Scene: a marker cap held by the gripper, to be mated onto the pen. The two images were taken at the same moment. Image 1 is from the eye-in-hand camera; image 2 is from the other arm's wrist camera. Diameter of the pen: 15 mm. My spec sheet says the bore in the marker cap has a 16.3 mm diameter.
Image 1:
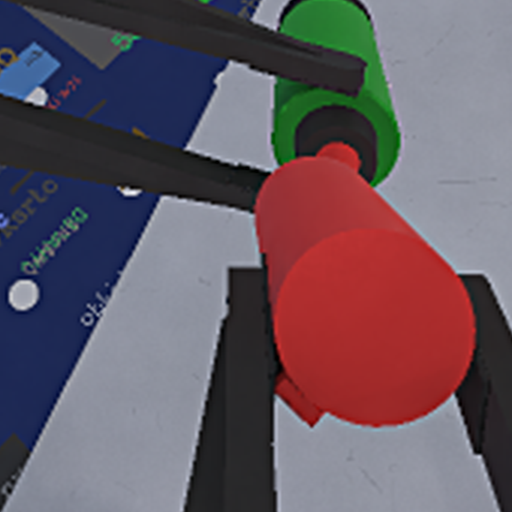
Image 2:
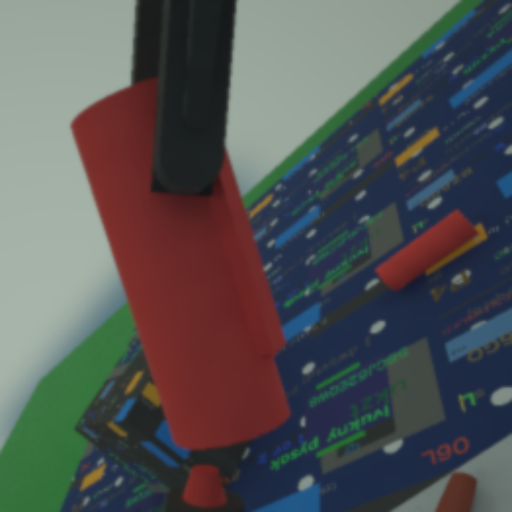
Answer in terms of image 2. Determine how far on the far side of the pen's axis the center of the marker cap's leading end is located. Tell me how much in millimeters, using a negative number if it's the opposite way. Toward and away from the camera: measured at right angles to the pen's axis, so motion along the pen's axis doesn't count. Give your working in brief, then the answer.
Image 2: leading end at [230, 427], pen at [205, 469]
Image 1: leading end at [315, 217], pen at [338, 177]
Let g be the gap along the axis, d the offset away from image 2's camera, and s the offset to the right in image 2
s ≈ 4.0 mm
In image 2 it looks 7.3 mm out along the axis: 0.94 g + 0.33 d - 0.01 s = 7.3
In image 1 it looks -4.1 mm across the axis (right is positive): 0.9 d - 0.43 s = -4.1
Solving: g = 8.7 mm, d = -2.6 mm
=> -2.6
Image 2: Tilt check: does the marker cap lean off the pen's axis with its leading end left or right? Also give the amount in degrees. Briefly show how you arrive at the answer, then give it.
Leading end at [230, 427]
50 mm back along its center line: [138, 138]
If it were straight, that would be at [240, 116]
The difference has a component of 101.7 px left
At about 6.46 px/mm, that's 101.7 / 6.46 = 15.7 mm
Its back end leans asin(15.7 / 50) = 18° that way, so its leading end points right
=> 18° right
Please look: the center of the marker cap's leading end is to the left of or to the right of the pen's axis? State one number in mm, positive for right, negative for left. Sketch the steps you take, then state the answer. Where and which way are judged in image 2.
Leading end at [230, 427], pen at [205, 469]
Gap along the axis ≈ 8.6 mm
Pushed straight on, it lands at [229, 476]
Its miss has a component of 24.1 px right
Scale that way ≈ 5.98 px/mm
Offset = 24.1 / 5.98 = 4.0 mm
=> 4.0
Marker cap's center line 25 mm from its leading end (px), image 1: [335, 254]
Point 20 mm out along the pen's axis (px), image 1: [344, 239]
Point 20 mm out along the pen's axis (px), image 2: [208, 357]
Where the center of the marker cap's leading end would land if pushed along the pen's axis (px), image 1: [314, 191]
